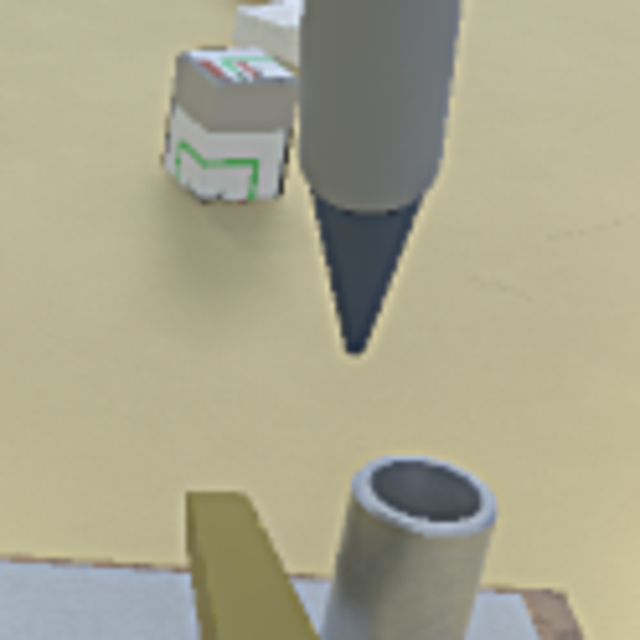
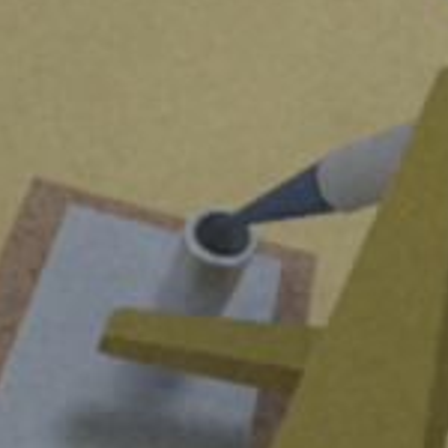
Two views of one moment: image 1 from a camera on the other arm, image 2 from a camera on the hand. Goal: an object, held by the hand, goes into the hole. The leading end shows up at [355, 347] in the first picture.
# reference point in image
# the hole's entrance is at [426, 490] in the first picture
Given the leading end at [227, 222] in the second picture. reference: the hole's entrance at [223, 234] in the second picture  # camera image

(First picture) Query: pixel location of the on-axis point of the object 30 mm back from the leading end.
[374, 87]
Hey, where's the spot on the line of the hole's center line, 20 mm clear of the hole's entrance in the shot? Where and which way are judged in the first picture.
[479, 266]
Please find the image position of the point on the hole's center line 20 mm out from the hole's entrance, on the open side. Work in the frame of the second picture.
[263, 153]
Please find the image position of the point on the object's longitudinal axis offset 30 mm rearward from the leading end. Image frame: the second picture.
[376, 168]
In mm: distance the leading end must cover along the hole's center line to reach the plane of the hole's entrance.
11.6 mm
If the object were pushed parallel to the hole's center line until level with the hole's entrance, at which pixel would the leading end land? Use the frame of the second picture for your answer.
[204, 268]
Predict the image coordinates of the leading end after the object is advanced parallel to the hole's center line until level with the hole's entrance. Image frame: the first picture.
[329, 474]
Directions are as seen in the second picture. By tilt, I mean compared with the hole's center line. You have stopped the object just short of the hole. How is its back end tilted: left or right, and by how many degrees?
Right, 30.2°
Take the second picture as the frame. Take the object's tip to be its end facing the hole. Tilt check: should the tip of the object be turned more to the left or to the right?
right
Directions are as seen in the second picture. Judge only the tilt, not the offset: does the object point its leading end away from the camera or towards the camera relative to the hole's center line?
Away
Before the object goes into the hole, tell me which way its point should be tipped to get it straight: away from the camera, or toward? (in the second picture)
Toward
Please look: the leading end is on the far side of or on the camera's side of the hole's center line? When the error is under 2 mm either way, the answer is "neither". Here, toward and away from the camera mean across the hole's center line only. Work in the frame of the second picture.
Camera's side
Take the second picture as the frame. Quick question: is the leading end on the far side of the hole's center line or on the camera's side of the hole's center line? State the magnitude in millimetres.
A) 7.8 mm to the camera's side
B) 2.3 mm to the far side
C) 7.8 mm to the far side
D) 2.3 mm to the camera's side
A
